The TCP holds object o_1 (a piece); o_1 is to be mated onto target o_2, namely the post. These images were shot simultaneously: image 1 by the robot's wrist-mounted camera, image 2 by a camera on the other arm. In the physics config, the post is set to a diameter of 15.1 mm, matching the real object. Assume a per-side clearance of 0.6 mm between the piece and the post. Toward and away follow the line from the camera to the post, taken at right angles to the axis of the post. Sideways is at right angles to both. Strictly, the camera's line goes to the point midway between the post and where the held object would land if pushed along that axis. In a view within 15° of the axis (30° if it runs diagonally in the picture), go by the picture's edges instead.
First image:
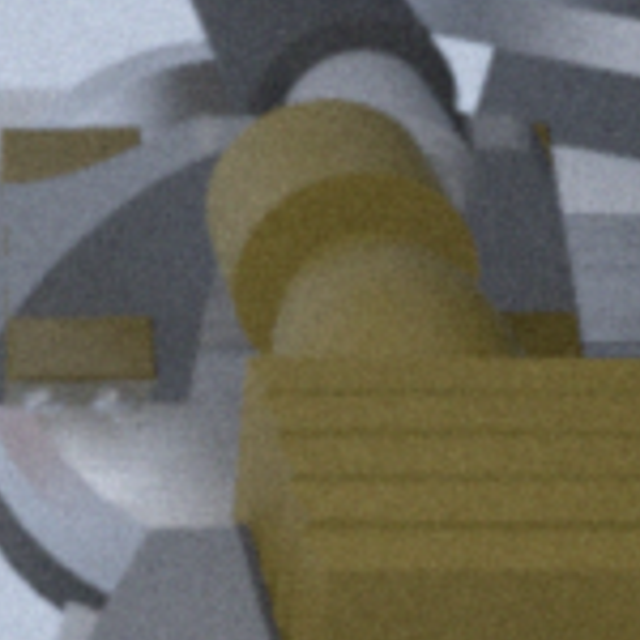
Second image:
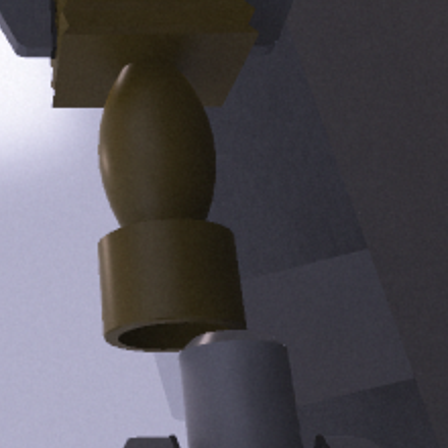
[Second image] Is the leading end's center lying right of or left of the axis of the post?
Left
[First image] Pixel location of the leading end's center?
(319, 200)
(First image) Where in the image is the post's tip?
(403, 204)
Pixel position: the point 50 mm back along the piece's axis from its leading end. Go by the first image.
(479, 563)
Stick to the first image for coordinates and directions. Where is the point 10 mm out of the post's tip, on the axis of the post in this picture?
(432, 258)
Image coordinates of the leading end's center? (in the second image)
(174, 336)
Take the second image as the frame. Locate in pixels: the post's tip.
(230, 339)
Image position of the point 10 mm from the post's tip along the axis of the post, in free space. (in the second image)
(221, 273)
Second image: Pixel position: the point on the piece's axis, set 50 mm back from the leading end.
(145, 44)
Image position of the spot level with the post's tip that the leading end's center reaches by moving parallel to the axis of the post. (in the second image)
(174, 341)
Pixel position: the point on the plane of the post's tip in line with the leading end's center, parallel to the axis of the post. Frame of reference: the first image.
(317, 196)
